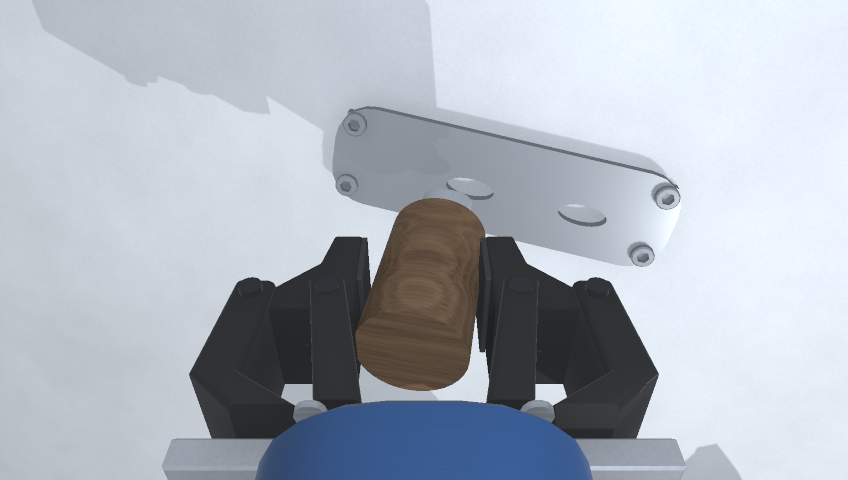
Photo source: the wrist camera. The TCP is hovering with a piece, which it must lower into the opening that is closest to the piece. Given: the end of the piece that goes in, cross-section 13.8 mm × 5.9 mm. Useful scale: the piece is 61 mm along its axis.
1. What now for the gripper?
Tilt the piece's rear end 8 degrees towards the camera, pivoting on its tip. Turn it 6 degrees clockwise, as seen from its rear end. Shift the piece 5.5 mm right. Then push it straight in.
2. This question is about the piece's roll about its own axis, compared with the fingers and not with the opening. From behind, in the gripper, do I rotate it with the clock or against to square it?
against
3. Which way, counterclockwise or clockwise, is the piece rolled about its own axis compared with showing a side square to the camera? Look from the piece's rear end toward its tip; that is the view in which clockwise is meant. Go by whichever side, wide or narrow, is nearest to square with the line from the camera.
Counterclockwise
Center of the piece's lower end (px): (448, 197)
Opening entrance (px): (469, 189)
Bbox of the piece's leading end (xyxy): [425, 189, 470, 206]
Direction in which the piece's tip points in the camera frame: [0.16, -0.58, 0.80]
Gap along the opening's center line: 9.6 mm
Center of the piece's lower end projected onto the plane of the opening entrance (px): (451, 184)
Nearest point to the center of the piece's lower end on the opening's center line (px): (466, 202)
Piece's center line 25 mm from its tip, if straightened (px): (436, 238)
